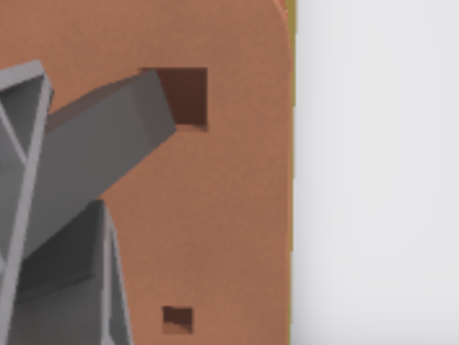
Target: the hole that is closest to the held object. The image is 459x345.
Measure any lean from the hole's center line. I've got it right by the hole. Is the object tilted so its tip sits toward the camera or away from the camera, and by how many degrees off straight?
Tip away from the camera, 3°
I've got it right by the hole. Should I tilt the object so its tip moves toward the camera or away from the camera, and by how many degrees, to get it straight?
Tip toward the camera, 3°
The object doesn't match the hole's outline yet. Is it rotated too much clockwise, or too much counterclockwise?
It's rotated too much counterclockwise.
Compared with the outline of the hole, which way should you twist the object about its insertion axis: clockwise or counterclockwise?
Twist it clockwise.
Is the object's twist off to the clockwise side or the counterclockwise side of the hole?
counterclockwise
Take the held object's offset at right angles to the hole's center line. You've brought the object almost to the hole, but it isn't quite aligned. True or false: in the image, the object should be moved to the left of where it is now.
False
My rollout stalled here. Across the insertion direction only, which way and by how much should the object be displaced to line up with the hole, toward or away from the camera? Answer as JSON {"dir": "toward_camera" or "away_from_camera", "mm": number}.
{"dir": "toward_camera", "mm": 2.1}
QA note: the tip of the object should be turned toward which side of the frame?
Left
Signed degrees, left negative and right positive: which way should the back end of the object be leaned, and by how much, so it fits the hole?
+13°
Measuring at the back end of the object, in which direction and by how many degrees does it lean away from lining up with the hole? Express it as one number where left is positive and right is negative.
+13°
